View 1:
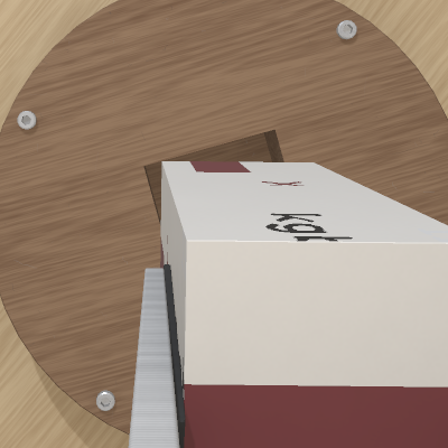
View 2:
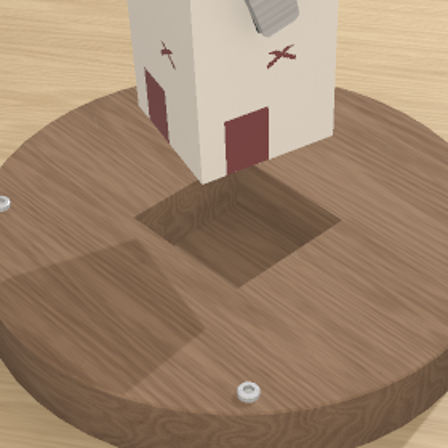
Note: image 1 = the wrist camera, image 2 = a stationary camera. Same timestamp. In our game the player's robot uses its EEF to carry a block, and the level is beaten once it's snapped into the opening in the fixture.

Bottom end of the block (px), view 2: (233, 120)
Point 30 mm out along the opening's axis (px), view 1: (241, 229)
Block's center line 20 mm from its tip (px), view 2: (231, 66)
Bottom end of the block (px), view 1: (236, 236)
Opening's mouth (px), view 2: (237, 218)
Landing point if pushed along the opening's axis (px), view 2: (231, 214)

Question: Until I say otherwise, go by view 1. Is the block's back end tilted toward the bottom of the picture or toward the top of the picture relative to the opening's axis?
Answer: Down

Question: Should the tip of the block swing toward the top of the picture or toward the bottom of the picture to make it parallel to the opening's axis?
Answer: Down
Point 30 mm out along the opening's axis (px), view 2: (239, 145)

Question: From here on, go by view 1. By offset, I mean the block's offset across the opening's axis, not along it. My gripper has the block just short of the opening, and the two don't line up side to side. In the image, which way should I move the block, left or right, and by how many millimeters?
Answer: Right, 2.9 mm

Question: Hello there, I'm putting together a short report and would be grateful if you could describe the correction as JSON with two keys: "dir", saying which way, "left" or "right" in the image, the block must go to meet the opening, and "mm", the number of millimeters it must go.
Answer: {"dir": "right", "mm": 2.9}
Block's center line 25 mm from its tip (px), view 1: (253, 263)
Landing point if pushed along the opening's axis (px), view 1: (219, 214)
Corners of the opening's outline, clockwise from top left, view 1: (143, 166), (275, 129), (312, 260), (180, 297)
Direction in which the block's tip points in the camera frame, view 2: [0.08, 0.64, 0.76]
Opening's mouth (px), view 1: (227, 213)

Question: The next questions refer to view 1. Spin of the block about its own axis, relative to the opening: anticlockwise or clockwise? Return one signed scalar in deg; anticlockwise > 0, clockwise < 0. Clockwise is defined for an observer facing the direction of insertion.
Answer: -16

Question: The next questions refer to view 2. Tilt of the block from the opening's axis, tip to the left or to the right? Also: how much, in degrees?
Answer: Right, 3 degrees
